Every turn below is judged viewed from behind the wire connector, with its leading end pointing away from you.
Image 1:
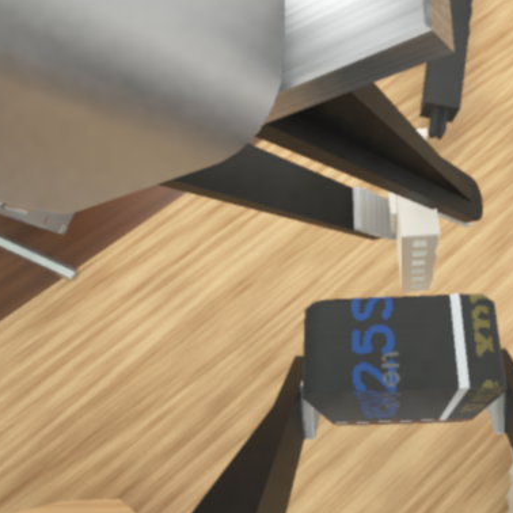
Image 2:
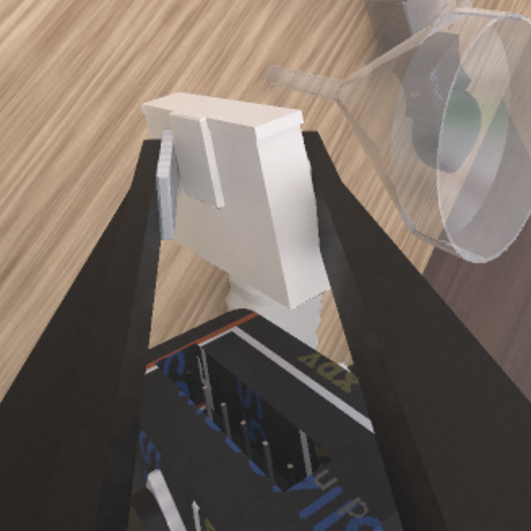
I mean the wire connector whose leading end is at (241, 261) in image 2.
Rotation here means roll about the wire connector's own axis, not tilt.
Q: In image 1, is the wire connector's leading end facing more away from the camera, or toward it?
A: toward
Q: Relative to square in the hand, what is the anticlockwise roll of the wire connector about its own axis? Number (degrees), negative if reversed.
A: 32
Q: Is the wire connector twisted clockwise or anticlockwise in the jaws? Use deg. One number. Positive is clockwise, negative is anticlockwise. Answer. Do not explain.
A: -32
